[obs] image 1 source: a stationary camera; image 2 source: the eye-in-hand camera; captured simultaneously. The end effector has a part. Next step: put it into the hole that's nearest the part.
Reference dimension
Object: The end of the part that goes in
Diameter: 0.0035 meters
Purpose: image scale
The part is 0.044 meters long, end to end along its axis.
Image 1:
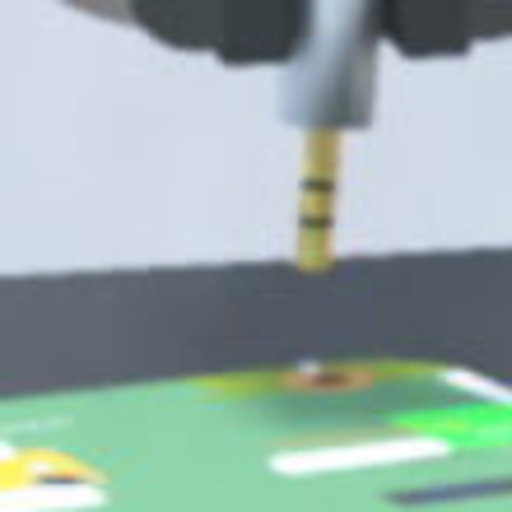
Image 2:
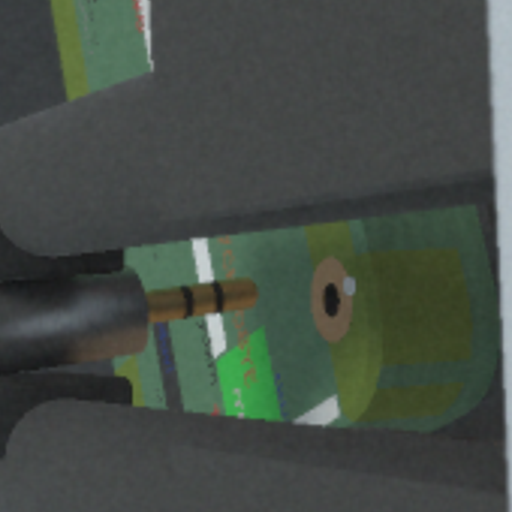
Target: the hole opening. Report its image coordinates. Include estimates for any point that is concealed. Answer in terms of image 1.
[329, 379]
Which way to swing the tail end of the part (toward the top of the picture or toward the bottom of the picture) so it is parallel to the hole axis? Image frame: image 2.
up
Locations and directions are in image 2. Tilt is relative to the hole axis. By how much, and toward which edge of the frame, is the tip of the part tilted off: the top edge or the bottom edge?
5.0° toward the top edge
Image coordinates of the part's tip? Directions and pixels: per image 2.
[253, 291]
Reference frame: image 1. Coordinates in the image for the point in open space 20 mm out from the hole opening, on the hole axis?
[327, 169]
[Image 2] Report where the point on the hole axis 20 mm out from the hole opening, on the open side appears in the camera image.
[164, 309]
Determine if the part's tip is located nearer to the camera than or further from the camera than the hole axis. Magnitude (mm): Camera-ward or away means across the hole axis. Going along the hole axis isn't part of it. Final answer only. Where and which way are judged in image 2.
nearer, 1.7 mm
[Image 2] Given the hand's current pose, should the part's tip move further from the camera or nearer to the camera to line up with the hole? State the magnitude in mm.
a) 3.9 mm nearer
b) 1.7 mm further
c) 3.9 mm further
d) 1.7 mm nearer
b
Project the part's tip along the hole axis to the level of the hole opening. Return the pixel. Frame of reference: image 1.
[313, 376]
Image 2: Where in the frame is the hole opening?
[331, 300]
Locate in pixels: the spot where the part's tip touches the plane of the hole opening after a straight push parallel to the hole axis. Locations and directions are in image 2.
[338, 287]
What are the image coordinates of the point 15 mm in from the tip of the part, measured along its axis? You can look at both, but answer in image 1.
[324, 110]
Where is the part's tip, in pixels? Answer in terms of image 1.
[312, 268]
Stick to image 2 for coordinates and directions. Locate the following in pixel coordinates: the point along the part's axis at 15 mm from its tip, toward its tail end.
[123, 310]
